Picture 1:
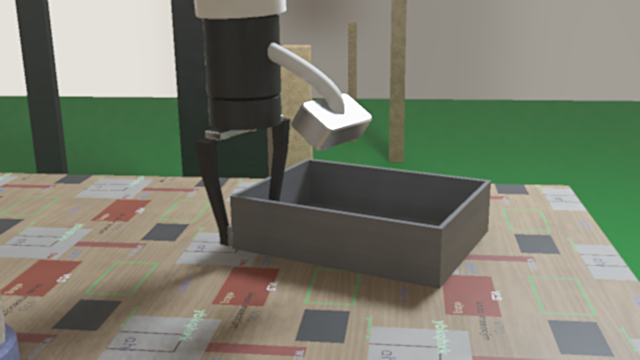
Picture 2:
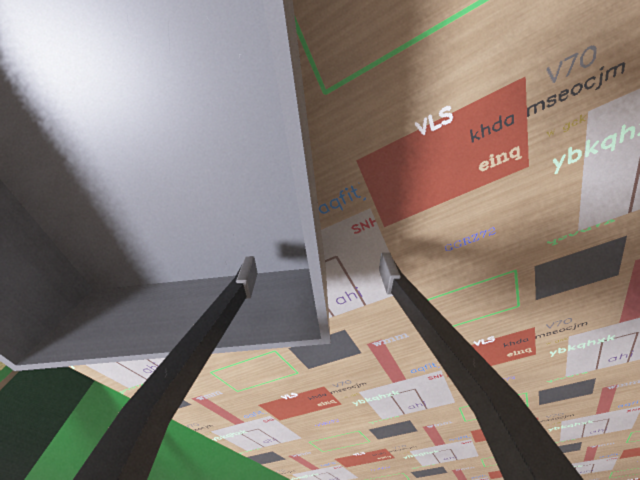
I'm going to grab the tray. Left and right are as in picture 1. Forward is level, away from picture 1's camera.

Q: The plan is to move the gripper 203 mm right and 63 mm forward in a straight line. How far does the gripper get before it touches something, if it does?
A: About 42 mm
